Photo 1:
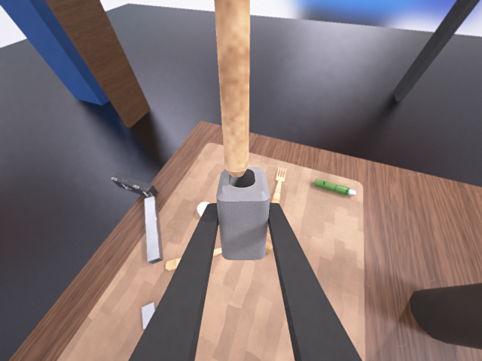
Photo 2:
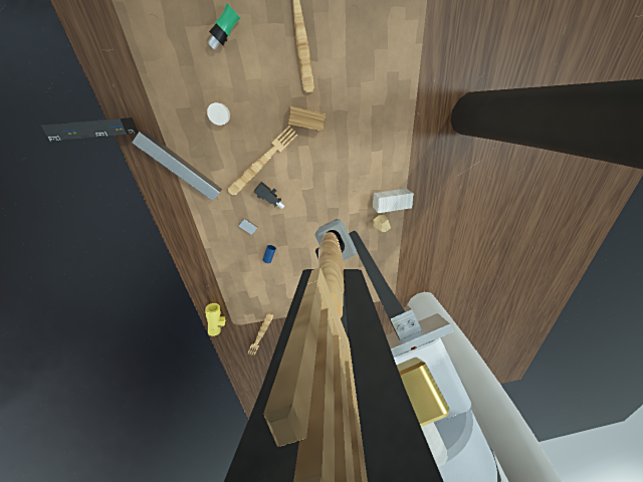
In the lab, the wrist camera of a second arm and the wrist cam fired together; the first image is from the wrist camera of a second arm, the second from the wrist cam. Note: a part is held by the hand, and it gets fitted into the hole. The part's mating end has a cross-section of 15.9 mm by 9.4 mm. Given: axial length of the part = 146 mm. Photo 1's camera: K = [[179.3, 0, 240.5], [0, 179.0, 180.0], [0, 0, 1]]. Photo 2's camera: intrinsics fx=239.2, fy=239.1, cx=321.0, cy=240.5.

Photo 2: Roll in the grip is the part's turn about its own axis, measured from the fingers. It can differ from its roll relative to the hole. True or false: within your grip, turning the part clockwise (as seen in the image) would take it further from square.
False
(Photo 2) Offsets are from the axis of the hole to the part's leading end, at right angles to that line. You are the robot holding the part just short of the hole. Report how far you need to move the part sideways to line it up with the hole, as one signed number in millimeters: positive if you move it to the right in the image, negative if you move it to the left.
+2.1 mm
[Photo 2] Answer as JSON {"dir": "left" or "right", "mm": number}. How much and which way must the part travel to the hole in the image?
{"dir": "right", "mm": 2.1}
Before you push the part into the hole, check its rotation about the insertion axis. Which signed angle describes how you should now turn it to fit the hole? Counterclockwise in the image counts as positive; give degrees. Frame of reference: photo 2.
+6°
